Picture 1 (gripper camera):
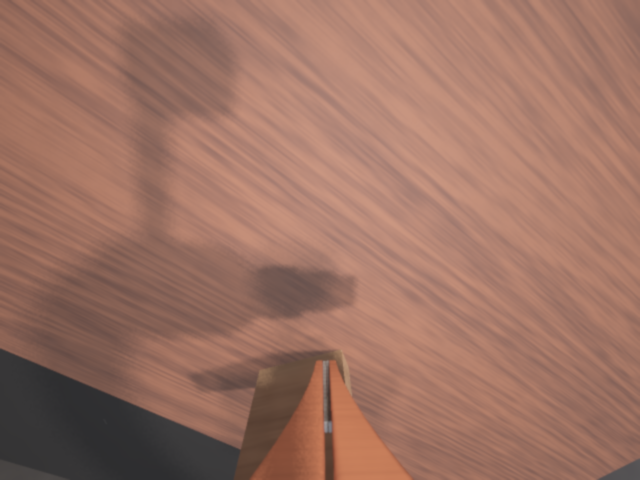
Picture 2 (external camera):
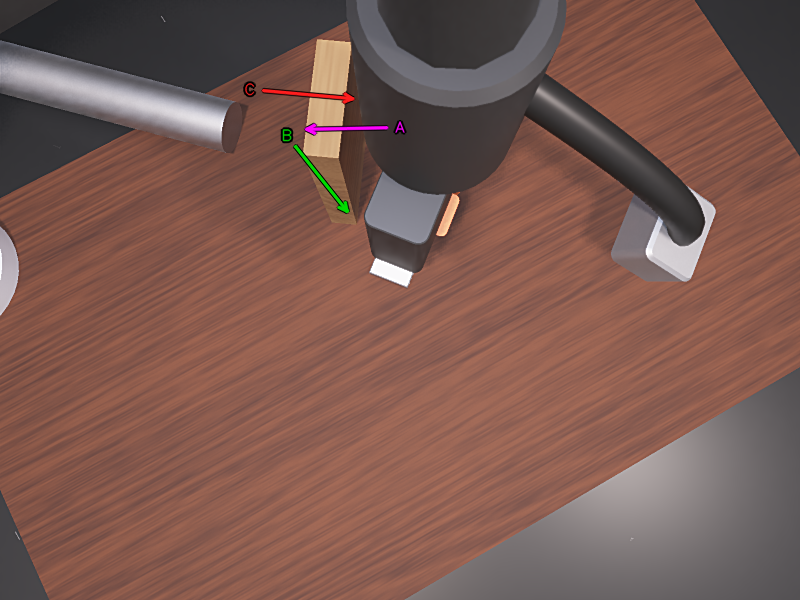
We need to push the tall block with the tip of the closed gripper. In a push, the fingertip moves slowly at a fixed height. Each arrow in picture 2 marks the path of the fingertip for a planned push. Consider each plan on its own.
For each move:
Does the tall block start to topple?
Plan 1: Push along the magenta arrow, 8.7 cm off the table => Yes.
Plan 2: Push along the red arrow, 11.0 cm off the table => Yes.
